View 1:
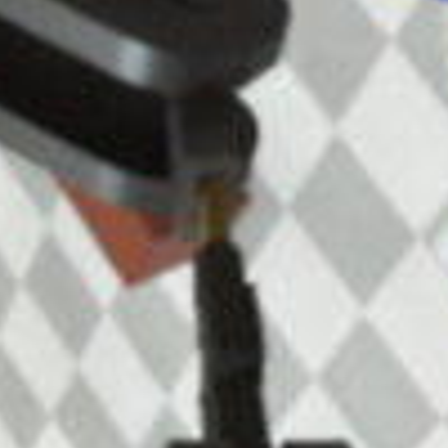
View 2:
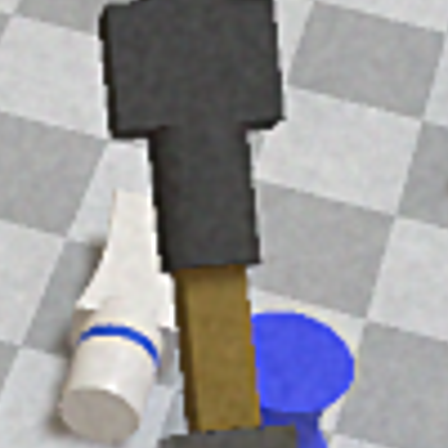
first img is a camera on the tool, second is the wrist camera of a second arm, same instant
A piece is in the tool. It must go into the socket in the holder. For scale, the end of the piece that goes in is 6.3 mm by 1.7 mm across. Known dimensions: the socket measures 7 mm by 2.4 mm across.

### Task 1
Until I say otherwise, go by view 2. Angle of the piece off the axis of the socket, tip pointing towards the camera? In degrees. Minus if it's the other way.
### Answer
0
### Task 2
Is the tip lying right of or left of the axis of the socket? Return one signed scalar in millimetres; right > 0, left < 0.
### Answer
0.0
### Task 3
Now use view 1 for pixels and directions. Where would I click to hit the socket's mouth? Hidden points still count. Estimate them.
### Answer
(208, 201)
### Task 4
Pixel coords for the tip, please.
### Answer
(208, 201)
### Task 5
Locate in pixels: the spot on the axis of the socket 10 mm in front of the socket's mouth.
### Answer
(215, 256)
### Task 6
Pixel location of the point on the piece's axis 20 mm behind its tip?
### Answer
(223, 317)
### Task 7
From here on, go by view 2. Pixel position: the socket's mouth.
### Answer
(226, 431)
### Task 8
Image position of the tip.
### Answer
(226, 429)
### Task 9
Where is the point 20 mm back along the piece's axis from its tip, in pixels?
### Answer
(201, 180)
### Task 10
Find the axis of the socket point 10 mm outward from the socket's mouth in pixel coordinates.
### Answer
(214, 307)
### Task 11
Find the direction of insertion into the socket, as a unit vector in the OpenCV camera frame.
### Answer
[0.10, 1.00, 0.01]
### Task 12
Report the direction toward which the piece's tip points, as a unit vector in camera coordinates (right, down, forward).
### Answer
[0.10, 1.00, 0.01]
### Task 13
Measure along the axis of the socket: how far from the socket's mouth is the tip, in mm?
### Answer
0.2 mm
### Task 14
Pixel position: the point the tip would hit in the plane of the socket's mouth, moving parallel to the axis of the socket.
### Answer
(226, 431)
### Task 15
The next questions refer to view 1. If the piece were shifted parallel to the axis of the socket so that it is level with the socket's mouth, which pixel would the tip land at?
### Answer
(208, 201)
